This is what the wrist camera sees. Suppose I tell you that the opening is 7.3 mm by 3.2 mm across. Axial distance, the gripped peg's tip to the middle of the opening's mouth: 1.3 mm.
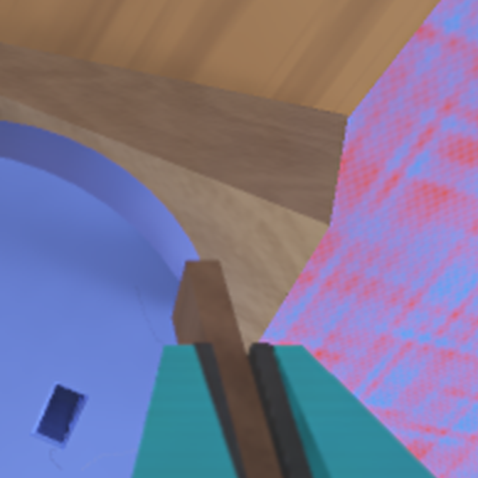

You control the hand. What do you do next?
Tilt the gripped peg's back end 19 deg left and 10 deg closer to the camera, pivoting on its tip. Turn it 13 deg clockwise, as seen from its back end. Move the gripped peg 8.8 mm left and 20.0 mm farther from the camera. Then guide it straight in.
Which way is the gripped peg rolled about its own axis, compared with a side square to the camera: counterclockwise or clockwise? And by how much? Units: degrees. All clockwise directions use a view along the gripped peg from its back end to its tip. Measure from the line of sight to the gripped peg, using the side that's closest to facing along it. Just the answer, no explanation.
21 deg clockwise
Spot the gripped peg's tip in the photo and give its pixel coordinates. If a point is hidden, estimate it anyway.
(194, 289)
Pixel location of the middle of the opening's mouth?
(58, 416)
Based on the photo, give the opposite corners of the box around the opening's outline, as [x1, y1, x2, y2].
[34, 385, 84, 445]
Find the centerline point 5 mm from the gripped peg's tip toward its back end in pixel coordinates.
(204, 328)
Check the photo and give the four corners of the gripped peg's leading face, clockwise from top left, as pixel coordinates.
(185, 259), (219, 259), (202, 317), (171, 317)
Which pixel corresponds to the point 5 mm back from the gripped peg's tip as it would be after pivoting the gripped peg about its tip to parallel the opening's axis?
(188, 316)
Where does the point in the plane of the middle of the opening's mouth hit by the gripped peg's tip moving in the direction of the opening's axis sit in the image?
(196, 282)
